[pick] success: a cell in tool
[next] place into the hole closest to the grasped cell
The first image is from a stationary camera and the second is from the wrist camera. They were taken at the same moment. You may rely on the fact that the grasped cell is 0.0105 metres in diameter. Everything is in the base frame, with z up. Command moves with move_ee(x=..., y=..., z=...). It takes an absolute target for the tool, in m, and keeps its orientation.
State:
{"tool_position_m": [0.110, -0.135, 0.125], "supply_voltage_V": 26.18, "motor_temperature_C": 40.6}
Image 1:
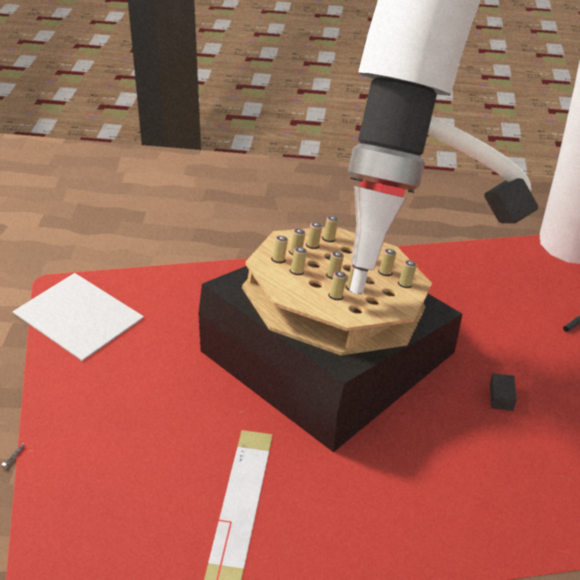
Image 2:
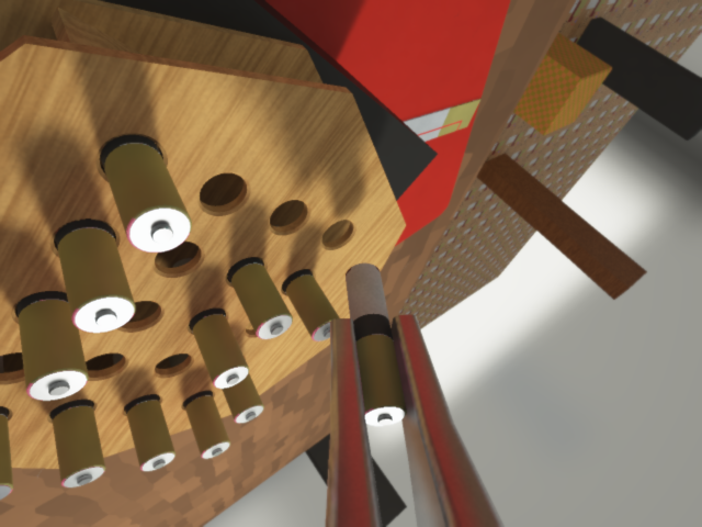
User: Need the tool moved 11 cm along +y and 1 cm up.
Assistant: move_ee(x=0.110, y=-0.025, z=0.135)
